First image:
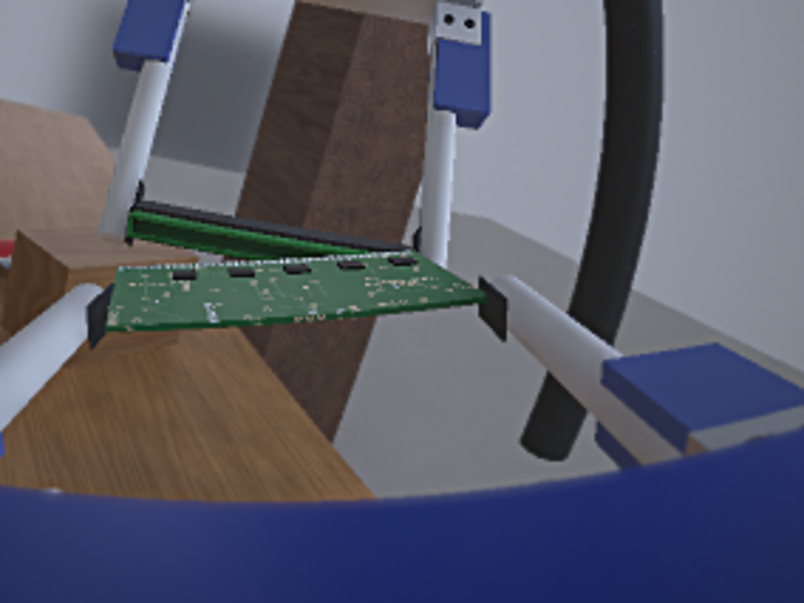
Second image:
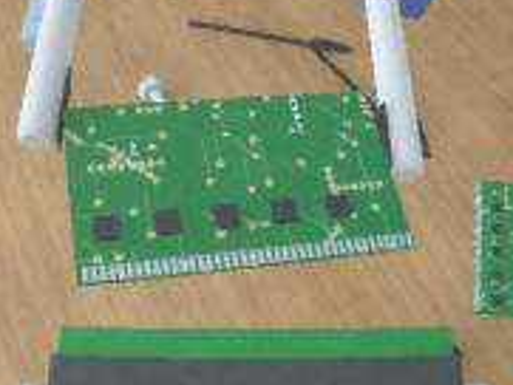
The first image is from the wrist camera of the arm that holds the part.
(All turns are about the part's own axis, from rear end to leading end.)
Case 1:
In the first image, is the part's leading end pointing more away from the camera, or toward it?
away

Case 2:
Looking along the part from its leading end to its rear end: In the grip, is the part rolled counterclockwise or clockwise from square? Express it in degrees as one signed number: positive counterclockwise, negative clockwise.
0

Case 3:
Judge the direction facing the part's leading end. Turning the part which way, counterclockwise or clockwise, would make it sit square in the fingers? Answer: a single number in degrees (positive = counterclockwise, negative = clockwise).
0

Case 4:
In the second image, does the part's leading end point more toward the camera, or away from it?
toward
